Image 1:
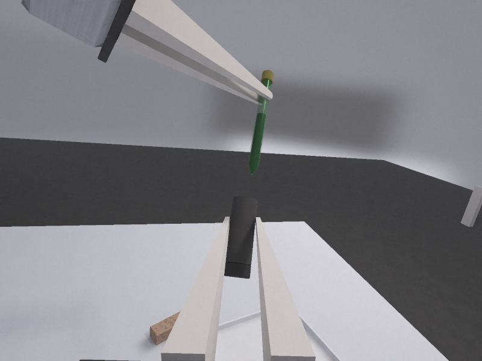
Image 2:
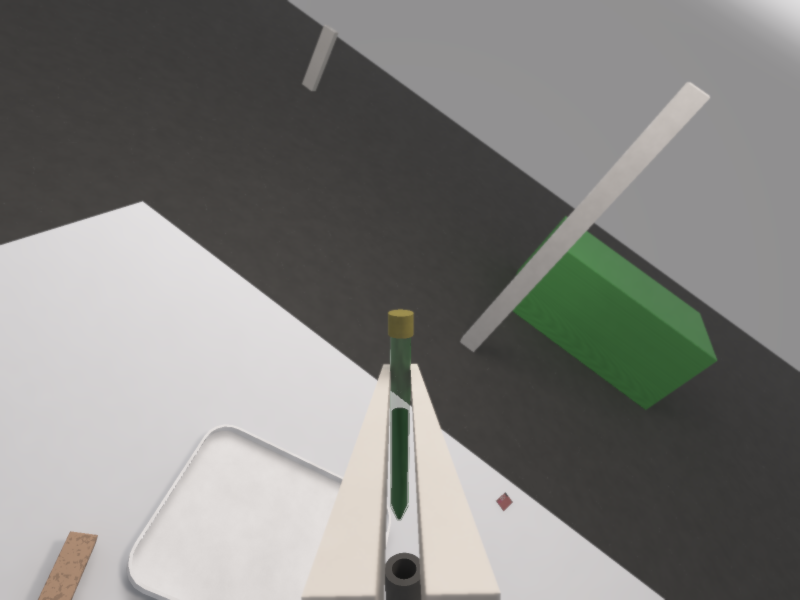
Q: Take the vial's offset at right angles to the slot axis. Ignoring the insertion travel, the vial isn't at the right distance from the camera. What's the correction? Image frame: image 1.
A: Bring it closer to the camera.
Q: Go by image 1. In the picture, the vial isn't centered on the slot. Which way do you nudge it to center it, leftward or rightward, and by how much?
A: Leftward, 3.0 mm
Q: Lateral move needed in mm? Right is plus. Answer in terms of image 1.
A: -3.0 mm
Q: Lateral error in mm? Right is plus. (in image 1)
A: 3.0 mm
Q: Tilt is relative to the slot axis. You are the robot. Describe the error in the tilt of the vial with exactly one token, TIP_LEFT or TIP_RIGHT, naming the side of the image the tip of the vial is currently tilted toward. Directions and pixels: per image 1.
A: TIP_LEFT
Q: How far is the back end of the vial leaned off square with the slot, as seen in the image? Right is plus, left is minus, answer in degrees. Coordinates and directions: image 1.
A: 2.8°
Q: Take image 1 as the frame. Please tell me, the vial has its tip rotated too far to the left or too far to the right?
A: Too far to the left.
